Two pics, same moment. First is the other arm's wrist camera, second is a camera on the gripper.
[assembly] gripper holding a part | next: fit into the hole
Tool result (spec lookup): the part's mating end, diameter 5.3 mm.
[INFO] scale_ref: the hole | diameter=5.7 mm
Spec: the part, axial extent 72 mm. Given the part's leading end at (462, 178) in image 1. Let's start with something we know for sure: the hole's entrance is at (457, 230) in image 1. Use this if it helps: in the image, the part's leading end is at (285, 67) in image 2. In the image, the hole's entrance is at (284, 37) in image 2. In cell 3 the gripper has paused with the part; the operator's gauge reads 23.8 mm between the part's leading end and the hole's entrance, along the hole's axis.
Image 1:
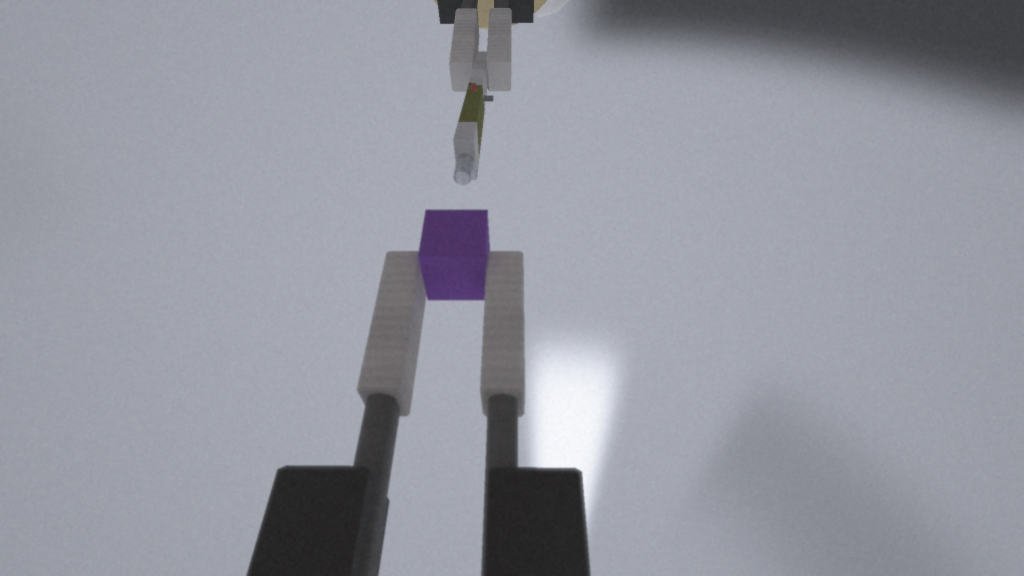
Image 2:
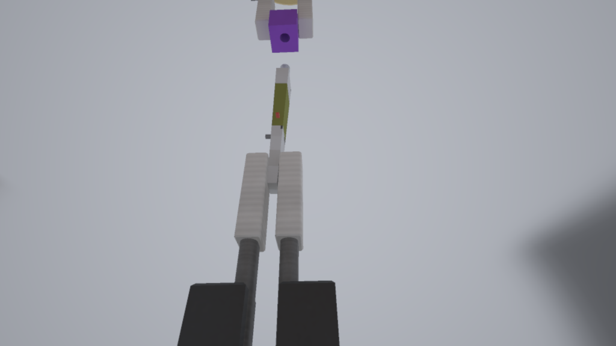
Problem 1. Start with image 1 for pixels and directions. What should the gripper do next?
Swing the part's back end 2.8 degrees left, pivoting on its tip. Shift the part 2 mm towards the camera. Then push it straight in.
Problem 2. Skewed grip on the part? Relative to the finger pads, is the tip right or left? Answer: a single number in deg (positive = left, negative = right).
2.5
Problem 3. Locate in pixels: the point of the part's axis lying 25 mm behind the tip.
(470, 131)
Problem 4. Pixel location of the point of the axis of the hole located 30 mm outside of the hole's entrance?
(464, 159)
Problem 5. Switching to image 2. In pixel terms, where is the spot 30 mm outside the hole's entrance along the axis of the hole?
(283, 71)
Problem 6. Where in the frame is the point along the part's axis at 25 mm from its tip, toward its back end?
(281, 102)
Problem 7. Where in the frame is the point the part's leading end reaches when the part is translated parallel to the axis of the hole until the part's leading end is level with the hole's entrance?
(286, 41)
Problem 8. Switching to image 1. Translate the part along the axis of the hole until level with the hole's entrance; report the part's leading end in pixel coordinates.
(456, 236)
